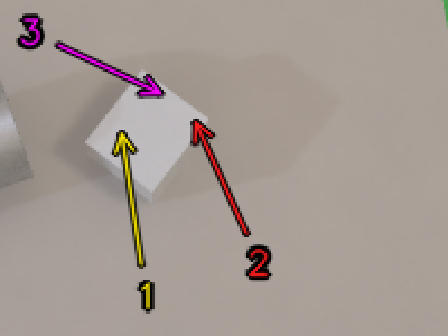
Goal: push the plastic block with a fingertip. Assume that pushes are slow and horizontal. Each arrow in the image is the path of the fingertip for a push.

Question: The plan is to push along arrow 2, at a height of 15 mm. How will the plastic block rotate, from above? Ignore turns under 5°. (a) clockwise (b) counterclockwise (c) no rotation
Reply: b
